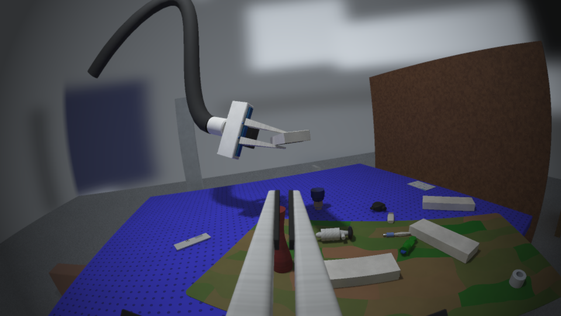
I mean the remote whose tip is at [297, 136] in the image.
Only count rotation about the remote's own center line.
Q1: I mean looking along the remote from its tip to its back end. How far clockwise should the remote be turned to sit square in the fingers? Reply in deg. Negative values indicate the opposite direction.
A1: 22.8

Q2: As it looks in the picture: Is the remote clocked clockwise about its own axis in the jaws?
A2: no
